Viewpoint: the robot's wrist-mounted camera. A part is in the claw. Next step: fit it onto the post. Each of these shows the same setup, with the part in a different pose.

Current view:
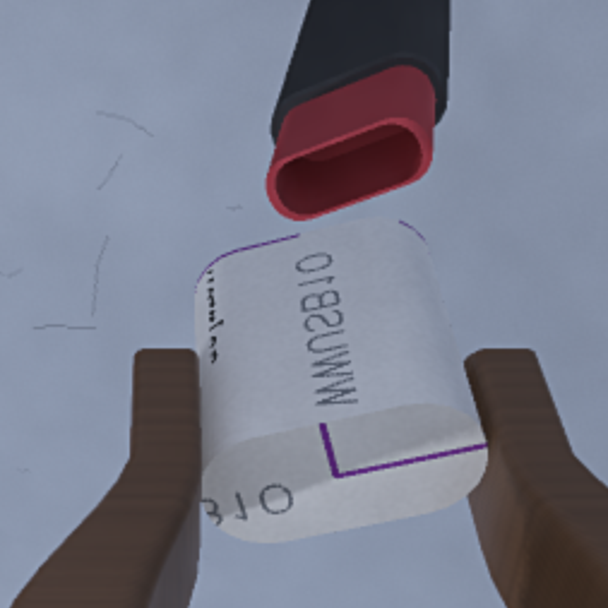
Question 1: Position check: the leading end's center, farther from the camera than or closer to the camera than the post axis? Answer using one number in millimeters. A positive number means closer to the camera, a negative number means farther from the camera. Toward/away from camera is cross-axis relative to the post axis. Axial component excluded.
-2.4

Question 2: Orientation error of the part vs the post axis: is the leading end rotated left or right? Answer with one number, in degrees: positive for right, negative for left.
-11

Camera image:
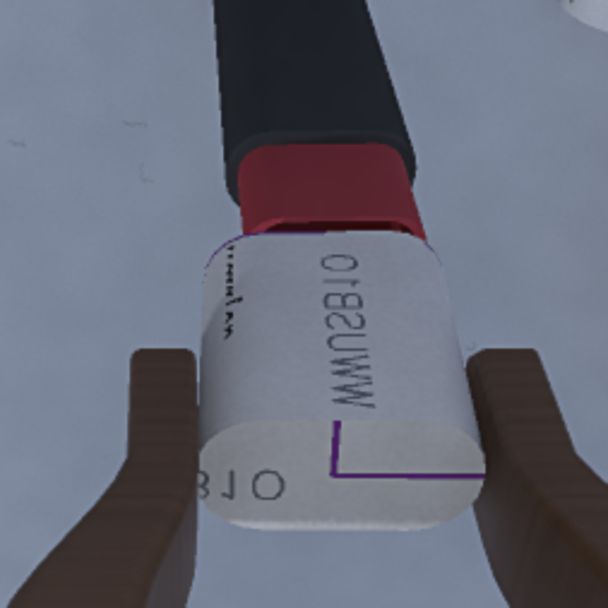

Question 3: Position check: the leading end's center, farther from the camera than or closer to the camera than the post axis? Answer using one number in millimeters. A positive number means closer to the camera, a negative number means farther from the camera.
3.9

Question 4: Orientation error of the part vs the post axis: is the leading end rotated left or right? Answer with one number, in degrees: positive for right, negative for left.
3

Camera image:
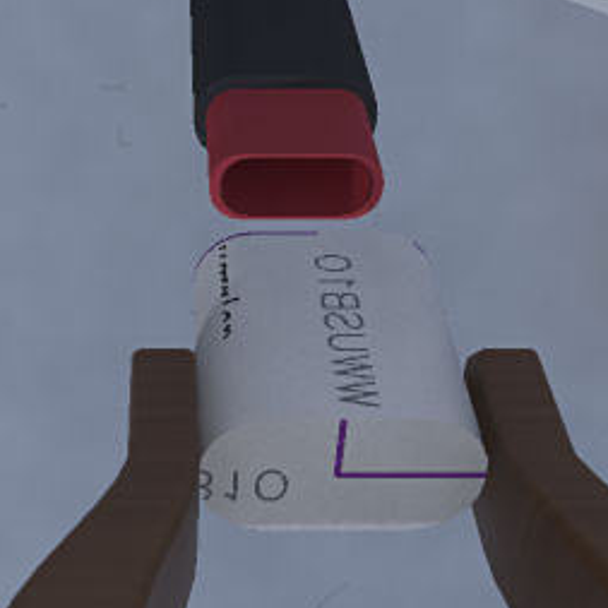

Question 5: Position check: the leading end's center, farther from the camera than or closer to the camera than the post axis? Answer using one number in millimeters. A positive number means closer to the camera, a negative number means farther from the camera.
0.0

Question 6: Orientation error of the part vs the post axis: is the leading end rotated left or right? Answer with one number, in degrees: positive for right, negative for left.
0

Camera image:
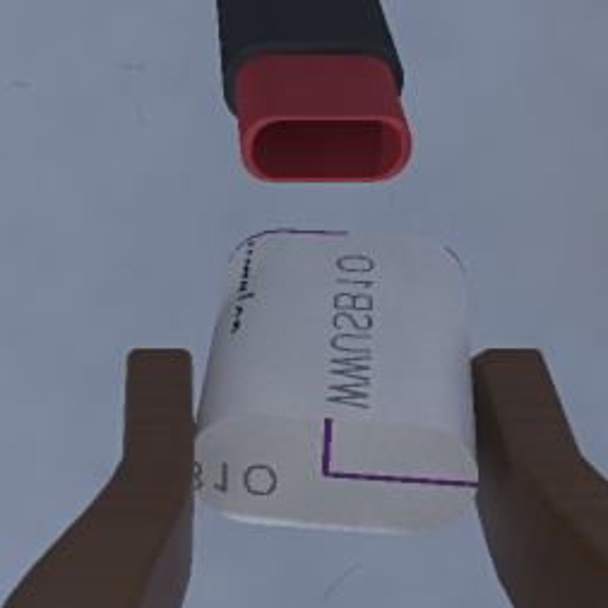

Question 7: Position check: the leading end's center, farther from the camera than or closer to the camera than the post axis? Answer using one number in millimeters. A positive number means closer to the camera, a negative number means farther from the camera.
-1.9

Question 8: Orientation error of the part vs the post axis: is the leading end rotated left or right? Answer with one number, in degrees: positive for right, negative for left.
8

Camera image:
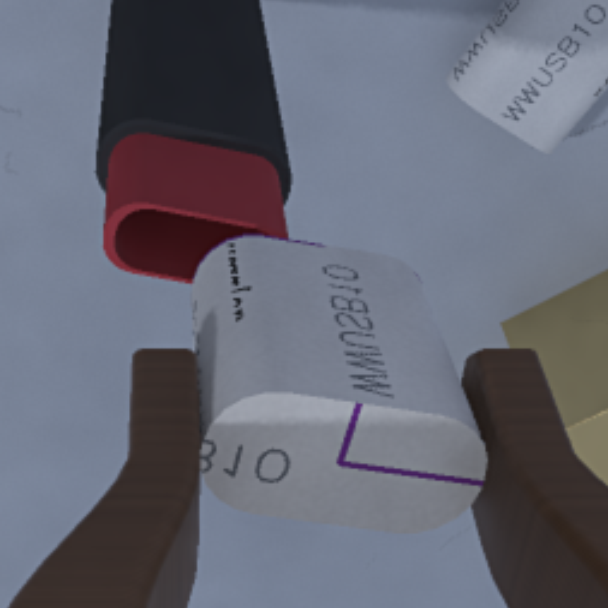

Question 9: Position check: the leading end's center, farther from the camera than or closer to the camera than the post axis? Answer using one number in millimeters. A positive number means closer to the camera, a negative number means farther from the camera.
-5.0

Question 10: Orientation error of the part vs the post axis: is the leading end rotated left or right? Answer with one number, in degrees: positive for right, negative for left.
-1

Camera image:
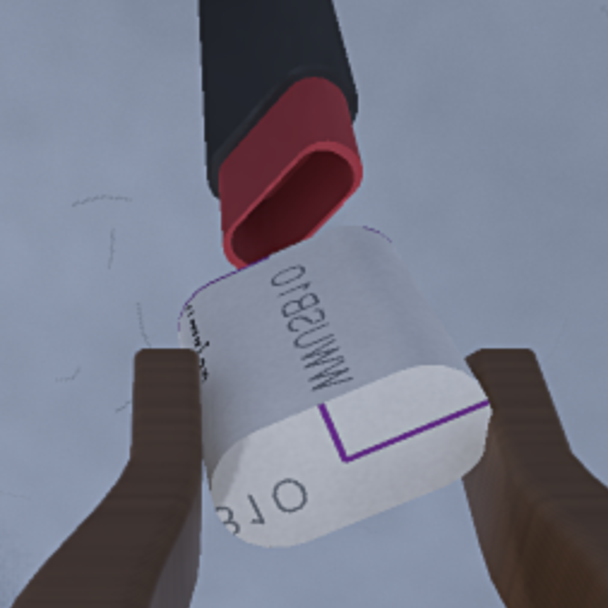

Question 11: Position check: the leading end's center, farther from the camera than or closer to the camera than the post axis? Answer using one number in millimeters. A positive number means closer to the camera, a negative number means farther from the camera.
1.8

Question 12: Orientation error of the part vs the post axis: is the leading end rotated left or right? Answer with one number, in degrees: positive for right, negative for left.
-7

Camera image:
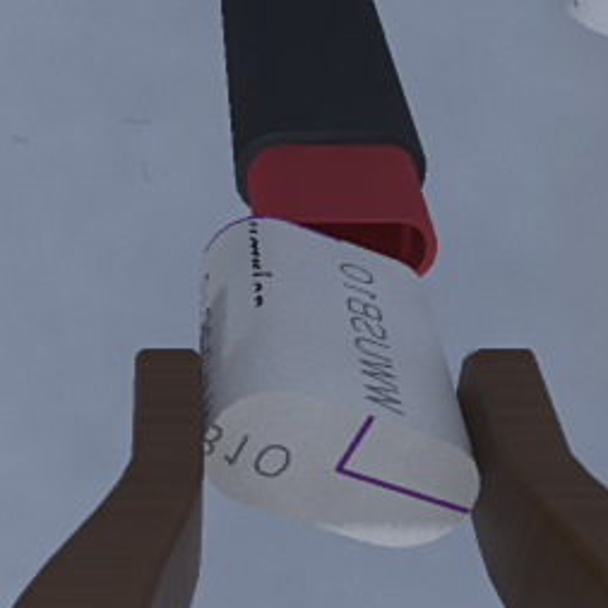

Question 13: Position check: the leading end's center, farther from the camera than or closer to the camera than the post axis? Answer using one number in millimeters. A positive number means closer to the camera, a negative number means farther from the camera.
3.7

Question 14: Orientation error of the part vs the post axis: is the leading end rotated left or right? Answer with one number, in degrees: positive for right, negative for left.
0

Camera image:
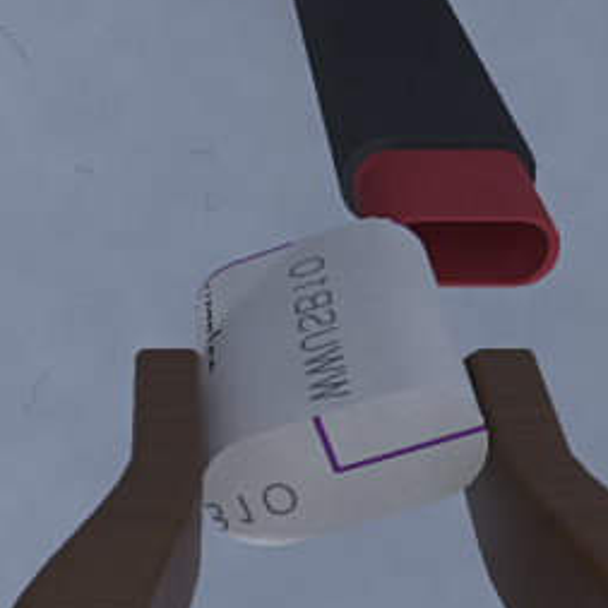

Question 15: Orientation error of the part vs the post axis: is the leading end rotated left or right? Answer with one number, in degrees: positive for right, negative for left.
0
